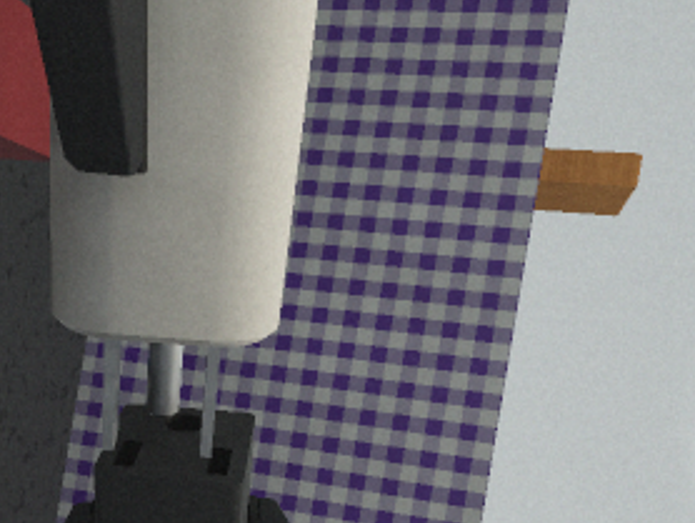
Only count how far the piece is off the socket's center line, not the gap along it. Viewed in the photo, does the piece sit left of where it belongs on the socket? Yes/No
Yes
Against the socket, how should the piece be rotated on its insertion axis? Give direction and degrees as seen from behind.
Clockwise 6.5°
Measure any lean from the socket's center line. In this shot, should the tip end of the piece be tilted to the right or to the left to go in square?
It should be tilted to the right.
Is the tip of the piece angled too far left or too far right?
Too far left
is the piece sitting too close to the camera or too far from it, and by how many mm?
too close to the camera, 2 mm
